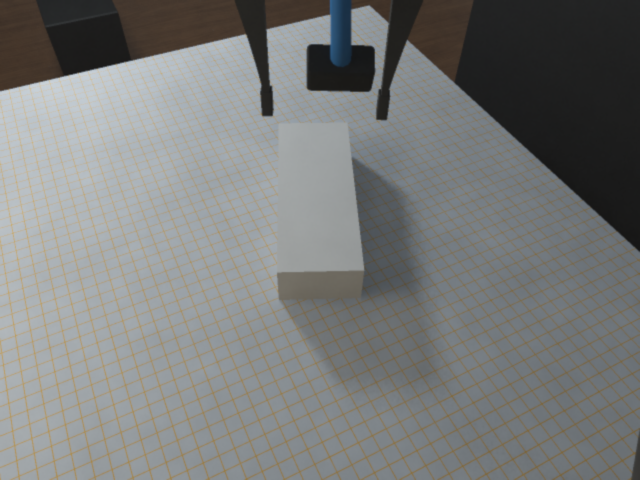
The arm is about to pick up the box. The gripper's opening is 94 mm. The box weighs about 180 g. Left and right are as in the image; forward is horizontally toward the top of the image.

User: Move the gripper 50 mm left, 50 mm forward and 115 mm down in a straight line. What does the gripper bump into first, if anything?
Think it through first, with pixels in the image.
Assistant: Path of the gripper's tip: (324, 114) to (277, 169)
Height above the table: 127 mm to 12 mm
After 98 mm, a finger hits the box at (333, 161).
Answer: The box
